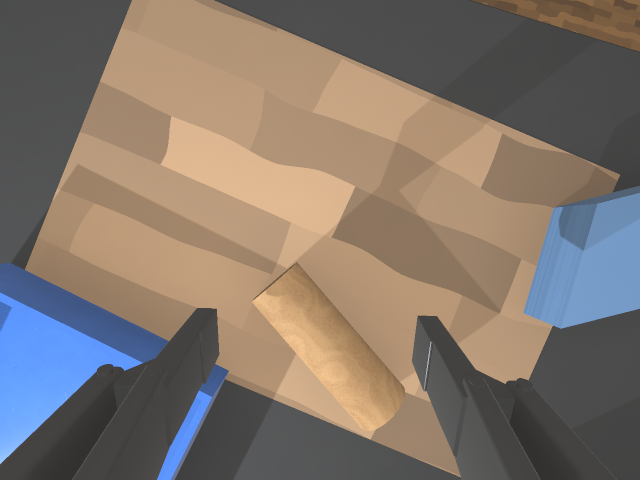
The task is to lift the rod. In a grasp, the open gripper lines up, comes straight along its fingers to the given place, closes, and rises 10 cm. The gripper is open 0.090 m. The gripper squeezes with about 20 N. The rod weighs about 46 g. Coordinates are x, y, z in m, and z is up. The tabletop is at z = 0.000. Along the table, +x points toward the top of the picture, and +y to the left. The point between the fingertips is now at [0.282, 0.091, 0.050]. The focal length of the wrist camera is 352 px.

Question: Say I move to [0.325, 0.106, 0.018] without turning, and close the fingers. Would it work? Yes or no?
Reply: No

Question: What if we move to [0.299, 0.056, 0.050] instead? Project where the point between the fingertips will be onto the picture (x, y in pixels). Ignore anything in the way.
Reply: [393, 297]
